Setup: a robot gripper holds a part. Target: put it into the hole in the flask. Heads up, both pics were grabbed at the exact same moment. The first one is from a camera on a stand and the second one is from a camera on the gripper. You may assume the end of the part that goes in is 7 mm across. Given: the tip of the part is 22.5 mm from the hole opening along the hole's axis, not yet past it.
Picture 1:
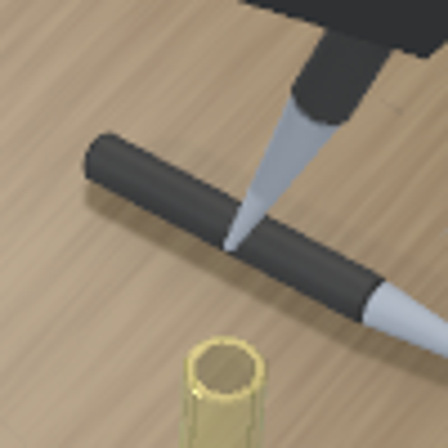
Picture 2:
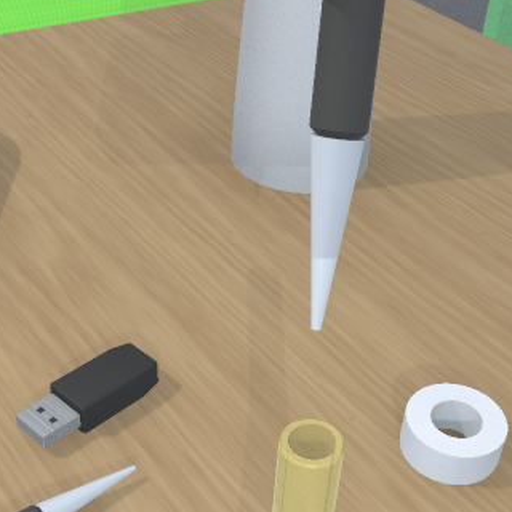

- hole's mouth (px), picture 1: (225, 368)
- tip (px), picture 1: (229, 246)
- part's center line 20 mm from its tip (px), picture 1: (297, 139)
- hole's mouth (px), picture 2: (312, 441)
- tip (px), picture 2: (315, 328)
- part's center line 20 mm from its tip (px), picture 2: (332, 185)
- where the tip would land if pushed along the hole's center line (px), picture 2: (302, 440)
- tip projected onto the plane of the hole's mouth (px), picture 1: (223, 358)
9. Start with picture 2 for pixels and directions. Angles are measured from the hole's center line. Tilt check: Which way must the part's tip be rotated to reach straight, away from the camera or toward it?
The tip must be rotated 21° away from the camera.
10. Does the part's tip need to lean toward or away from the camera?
It needs to lean away from the camera.
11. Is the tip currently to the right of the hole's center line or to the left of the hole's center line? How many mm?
1 mm left
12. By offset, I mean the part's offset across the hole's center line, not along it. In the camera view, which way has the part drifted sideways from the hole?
To the left
